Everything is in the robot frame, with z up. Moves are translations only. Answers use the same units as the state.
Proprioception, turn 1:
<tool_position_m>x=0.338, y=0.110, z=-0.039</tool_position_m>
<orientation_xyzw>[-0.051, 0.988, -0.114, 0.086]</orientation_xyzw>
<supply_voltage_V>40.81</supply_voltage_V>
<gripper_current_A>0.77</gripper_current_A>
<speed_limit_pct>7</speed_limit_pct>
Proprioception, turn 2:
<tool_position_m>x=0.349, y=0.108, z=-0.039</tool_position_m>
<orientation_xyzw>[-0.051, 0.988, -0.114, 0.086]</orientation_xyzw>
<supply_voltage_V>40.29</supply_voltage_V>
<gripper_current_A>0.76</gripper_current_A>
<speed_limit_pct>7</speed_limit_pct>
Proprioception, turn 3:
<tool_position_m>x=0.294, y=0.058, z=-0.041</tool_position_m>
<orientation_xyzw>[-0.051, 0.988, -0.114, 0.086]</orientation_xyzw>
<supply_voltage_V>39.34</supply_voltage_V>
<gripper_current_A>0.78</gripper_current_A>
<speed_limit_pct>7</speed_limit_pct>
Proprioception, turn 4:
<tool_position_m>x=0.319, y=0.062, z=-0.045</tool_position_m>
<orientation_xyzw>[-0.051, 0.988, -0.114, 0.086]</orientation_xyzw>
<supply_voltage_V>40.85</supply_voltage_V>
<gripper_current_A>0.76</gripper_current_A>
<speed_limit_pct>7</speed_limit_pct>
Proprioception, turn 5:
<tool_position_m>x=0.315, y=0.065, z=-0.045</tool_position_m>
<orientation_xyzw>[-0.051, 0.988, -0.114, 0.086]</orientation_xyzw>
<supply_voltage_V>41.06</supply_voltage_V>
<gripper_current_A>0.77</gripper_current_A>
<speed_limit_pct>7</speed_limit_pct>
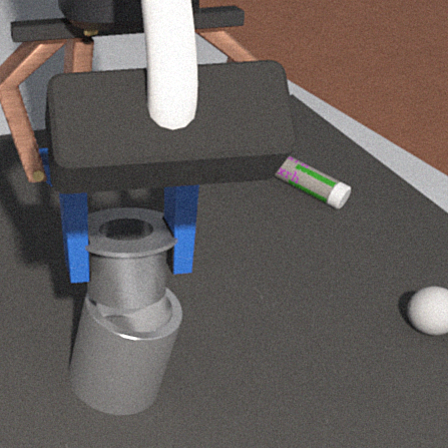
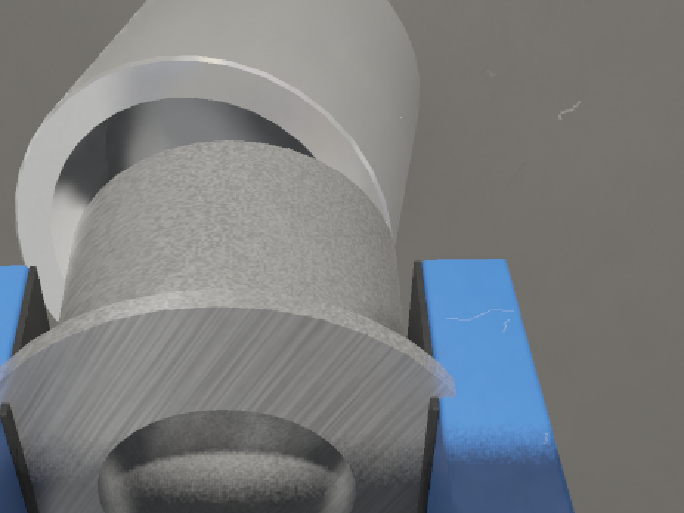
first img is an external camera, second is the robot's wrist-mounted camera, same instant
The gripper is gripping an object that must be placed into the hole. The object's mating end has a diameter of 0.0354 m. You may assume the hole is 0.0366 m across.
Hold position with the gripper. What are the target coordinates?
x=0.315, y=0.065, z=-0.045
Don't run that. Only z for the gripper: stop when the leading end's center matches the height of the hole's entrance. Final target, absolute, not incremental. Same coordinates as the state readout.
x=0.315, y=0.065, z=-0.056
